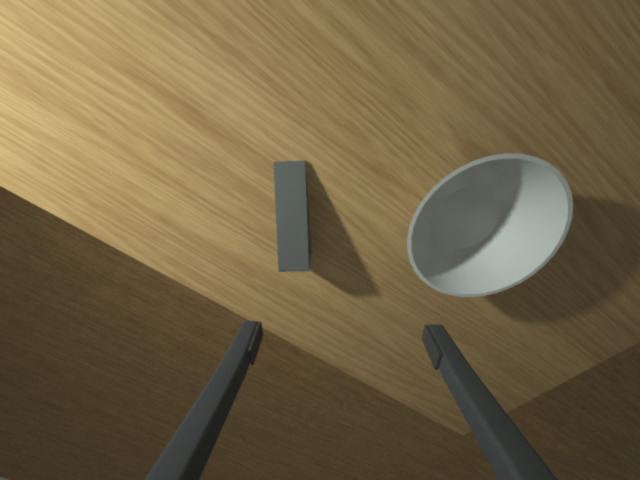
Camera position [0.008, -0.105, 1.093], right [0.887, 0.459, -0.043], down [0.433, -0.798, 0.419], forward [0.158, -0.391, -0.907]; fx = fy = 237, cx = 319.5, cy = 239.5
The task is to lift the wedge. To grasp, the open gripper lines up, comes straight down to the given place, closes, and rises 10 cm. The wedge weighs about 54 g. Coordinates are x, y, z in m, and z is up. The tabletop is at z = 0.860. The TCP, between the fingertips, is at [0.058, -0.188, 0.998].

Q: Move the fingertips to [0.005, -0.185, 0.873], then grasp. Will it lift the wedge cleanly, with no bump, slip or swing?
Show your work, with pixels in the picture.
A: Open fingertips: [246, 209] and [333, 208]
Their height above the table: 0.013 m
Way in: clear.
The fingers overlap it by 0.007 m from their tips.
Width at the pads: 0.029 m
Once gripped, the pads press on it head-on.
Weight: about 54 g
Center of mass: [293, 228], 0.020 m horizontally from the middle of where it's gripped
The pads can hold that.
Answer: Yes
